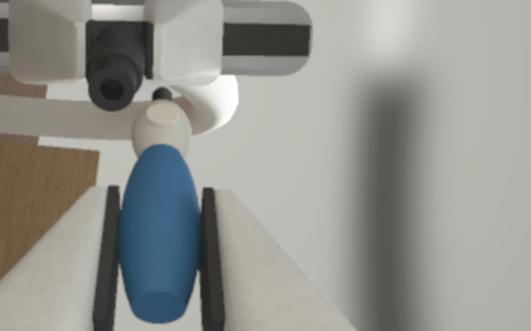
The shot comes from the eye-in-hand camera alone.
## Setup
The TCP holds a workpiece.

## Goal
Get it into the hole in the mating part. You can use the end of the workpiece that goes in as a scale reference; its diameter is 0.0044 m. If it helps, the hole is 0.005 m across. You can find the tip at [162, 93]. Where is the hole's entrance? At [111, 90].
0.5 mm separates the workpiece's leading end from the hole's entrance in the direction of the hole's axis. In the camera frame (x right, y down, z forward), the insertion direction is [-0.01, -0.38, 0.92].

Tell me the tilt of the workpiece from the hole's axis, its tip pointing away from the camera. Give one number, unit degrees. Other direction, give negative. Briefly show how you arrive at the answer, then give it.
If it were straight, the workpiece would be seen about 24° from end-on
It's seen about 36° from end-on
Its back end leans 36 - 24 = 12° farther from the camera, so its tip points closer to the camera
=> -12

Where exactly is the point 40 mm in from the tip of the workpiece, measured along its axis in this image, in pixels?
[159, 250]

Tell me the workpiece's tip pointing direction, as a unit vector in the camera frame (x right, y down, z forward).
[0.00, -0.57, 0.82]

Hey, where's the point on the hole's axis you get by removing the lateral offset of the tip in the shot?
[111, 91]

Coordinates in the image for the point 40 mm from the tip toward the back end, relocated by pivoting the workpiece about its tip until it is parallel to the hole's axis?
[161, 207]
